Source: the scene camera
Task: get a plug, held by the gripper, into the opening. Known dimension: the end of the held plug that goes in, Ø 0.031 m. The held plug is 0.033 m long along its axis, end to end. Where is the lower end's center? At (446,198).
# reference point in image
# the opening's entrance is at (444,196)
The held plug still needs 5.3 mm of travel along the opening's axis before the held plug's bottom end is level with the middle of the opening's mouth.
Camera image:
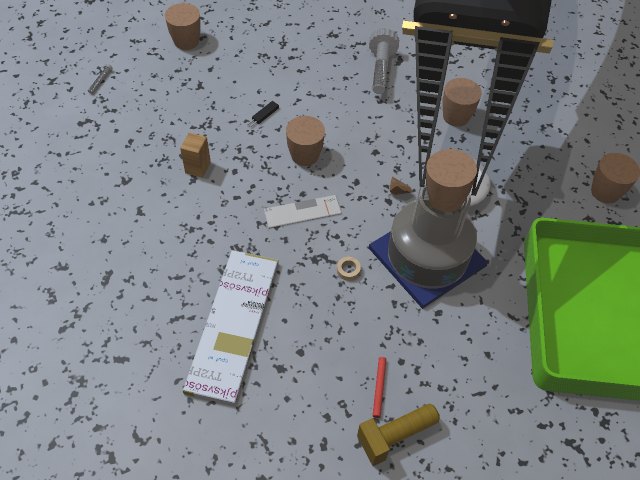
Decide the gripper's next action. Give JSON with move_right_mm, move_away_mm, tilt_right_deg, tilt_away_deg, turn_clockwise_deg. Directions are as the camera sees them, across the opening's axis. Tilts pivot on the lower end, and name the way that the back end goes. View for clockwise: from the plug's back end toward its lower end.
{"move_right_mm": -1.3, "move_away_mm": 5.1, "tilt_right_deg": 4, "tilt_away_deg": 0, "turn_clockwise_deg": 0}
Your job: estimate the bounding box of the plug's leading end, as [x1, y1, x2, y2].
[428, 184, 463, 212]
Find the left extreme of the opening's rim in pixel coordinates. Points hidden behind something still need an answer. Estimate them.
(422,190)
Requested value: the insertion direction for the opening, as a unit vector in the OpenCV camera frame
[-0.03, 0.55, 0.84]
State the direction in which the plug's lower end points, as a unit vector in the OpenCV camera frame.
[0.04, 0.57, 0.82]
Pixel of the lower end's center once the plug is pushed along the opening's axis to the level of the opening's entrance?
(444,202)
